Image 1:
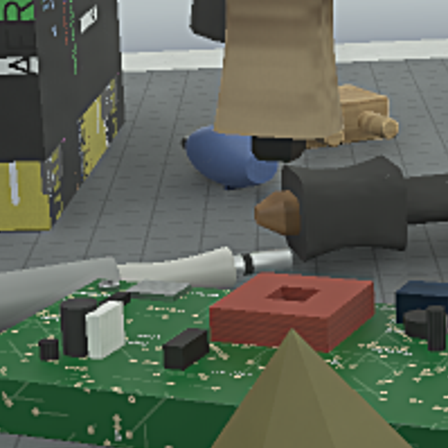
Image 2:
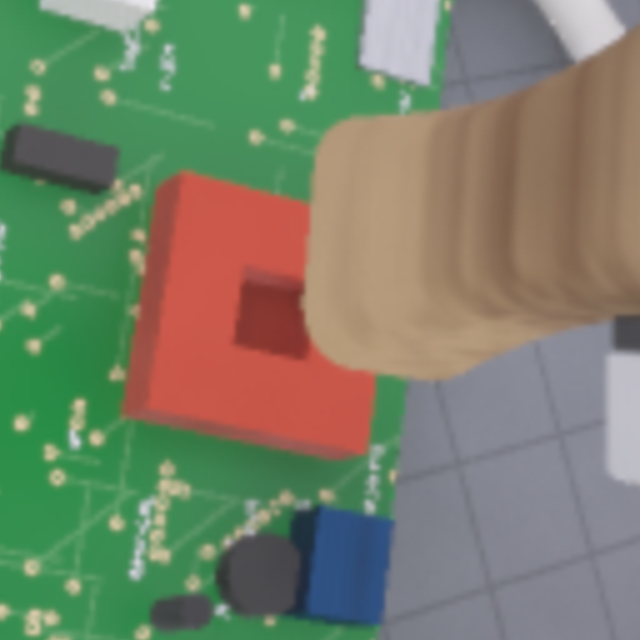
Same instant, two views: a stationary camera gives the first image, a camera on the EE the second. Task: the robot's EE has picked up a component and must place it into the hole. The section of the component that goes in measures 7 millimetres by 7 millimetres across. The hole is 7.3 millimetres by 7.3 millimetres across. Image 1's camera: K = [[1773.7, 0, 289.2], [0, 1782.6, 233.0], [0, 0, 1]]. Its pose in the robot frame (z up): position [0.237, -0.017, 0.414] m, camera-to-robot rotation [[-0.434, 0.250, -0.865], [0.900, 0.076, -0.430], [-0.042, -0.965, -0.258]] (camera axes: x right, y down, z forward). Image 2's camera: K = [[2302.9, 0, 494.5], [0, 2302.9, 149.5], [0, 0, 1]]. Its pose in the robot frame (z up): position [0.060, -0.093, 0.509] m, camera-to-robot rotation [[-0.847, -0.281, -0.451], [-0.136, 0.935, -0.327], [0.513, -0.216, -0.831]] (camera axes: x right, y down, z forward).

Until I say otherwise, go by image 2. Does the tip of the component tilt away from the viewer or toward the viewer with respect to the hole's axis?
toward
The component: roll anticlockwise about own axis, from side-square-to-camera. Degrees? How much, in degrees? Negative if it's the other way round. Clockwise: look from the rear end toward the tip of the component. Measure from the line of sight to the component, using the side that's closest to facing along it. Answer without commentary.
-22.1
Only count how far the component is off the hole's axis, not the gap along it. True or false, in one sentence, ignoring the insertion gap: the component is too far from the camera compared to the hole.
False, it is not too far from the camera.
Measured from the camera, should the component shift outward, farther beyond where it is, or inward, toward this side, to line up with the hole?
Outward
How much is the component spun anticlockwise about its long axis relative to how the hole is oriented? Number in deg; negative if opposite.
4.0
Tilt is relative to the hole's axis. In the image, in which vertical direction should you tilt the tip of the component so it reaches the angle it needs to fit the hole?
Down
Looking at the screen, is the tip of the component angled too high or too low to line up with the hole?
Too high
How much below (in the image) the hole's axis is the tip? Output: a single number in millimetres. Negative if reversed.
-2
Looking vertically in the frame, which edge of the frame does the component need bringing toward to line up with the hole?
The bottom edge
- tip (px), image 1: [278, 159]
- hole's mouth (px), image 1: [292, 294]
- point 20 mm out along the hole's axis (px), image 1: [287, 177]
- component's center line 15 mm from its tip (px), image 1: [279, 66]
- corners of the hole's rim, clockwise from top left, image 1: [264, 298], [281, 286], [321, 289], [304, 302]
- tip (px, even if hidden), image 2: [366, 258]
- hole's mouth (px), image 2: [275, 313]
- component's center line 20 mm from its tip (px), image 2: [510, 220]
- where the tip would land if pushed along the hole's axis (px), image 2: [238, 306]
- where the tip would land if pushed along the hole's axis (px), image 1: [285, 300]
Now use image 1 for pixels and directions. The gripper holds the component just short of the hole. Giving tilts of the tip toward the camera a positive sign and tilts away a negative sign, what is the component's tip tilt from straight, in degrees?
+2.6°
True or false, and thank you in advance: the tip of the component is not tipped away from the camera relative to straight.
True
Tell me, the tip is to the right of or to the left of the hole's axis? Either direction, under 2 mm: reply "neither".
neither
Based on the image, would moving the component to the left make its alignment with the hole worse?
Yes
